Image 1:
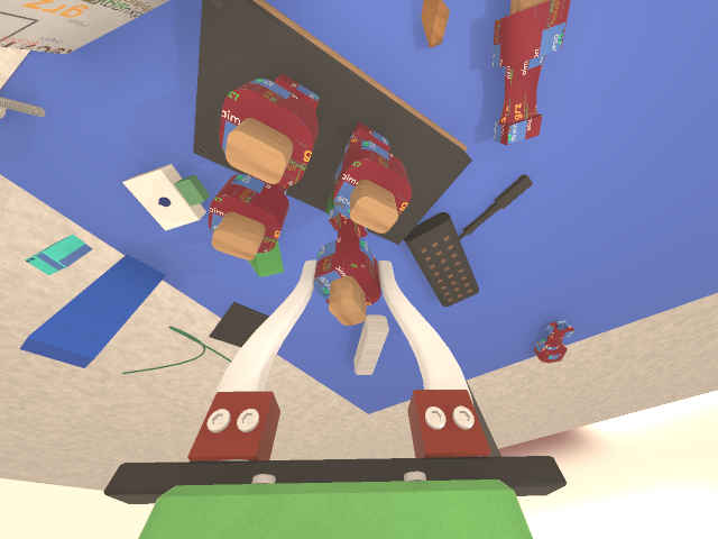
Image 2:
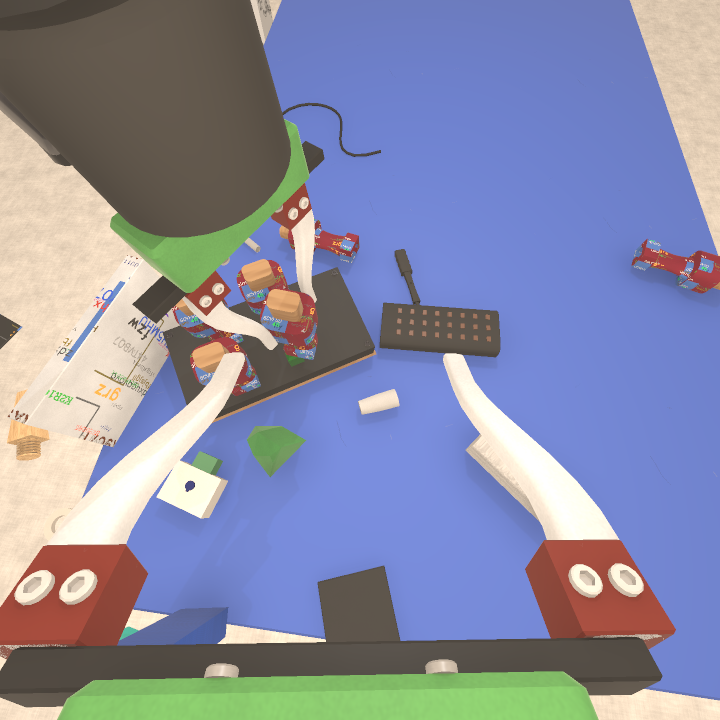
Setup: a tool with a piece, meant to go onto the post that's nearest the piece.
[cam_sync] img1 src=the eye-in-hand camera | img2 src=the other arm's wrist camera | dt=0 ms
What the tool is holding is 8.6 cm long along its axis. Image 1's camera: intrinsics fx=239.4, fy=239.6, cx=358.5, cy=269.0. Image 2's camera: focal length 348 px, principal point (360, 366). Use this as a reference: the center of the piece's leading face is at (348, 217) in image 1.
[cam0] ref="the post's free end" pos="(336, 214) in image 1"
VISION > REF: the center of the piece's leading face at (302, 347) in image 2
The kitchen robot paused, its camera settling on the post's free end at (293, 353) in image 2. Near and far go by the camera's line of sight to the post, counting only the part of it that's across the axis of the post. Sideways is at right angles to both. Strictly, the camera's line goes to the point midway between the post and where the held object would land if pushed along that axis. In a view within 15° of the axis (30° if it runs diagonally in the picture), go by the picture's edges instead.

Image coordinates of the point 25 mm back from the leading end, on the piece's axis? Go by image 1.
(348, 237)
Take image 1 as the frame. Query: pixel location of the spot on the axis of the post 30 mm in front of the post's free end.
(333, 240)
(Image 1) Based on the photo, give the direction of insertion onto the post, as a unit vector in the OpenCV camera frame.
[-0.02, -0.72, 0.70]
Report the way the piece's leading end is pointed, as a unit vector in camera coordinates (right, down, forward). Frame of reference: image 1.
[-0.03, -0.69, 0.72]
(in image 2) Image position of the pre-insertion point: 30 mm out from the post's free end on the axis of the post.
(287, 342)
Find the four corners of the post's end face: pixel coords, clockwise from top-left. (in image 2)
(287, 353), (297, 349), (299, 353), (289, 357)
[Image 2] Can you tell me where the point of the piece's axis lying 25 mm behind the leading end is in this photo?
(297, 336)
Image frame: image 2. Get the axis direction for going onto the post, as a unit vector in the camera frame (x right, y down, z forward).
[-0.05, 0.25, 0.97]
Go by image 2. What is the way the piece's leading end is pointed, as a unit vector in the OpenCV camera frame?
[-0.02, 0.28, 0.96]
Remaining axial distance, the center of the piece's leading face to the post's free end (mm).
1 mm
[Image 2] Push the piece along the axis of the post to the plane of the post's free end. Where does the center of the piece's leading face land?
(302, 347)
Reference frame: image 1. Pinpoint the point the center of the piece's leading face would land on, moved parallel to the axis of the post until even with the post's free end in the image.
(348, 217)
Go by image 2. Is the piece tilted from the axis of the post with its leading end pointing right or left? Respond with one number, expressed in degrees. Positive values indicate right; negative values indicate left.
0
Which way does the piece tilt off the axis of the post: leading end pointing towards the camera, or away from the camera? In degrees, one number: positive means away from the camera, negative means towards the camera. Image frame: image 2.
-2
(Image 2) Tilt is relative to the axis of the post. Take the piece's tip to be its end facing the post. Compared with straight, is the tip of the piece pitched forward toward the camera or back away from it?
The tip is pitched forward toward the camera.
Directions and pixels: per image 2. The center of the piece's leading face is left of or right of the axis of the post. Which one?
Right
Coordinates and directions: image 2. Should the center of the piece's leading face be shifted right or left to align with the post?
Left
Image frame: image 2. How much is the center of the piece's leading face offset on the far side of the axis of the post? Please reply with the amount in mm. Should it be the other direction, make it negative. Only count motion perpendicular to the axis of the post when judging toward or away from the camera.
2
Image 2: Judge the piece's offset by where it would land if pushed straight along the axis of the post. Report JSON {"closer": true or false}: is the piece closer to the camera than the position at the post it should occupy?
{"closer": false}
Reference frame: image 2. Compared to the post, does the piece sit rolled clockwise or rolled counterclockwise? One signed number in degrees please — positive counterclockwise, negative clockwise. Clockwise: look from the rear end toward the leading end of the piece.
-35
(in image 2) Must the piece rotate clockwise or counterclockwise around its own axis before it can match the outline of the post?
Counterclockwise
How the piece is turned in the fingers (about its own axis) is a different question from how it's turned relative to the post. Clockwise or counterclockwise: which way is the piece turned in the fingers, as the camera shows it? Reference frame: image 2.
counterclockwise
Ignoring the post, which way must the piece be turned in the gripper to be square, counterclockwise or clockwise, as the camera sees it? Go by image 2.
It must be turned clockwise in the gripper.
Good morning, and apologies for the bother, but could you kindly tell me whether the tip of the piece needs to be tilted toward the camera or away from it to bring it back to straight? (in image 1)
Toward
